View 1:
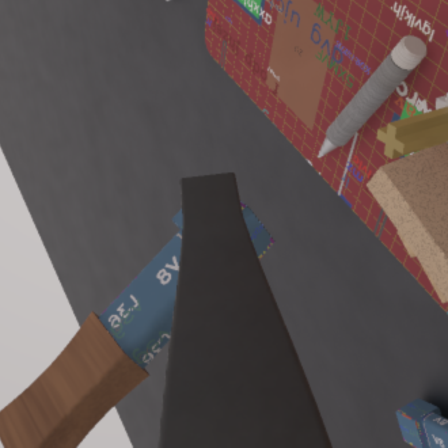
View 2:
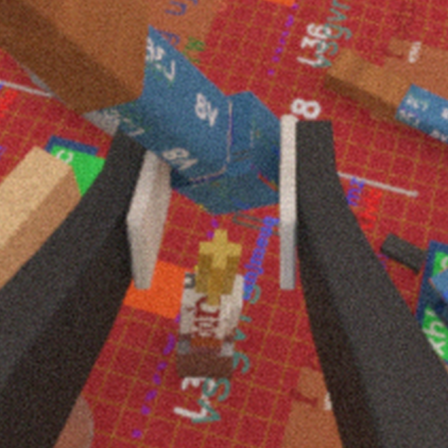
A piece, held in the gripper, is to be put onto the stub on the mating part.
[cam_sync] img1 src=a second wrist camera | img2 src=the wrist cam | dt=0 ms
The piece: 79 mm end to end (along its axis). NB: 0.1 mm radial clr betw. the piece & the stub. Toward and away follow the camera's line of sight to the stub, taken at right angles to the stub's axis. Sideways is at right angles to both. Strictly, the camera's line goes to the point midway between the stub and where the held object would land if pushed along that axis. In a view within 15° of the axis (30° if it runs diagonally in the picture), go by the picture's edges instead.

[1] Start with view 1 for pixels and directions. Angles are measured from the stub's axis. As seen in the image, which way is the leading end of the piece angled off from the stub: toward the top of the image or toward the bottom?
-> top
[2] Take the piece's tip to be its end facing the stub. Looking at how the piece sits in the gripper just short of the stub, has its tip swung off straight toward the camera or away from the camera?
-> Its tip has swung 19° toward the camera.
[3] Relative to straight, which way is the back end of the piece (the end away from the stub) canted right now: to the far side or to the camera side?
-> Far side
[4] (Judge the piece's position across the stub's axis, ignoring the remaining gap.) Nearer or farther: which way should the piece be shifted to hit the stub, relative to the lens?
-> Farther
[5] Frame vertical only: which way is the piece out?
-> Toward the bottom
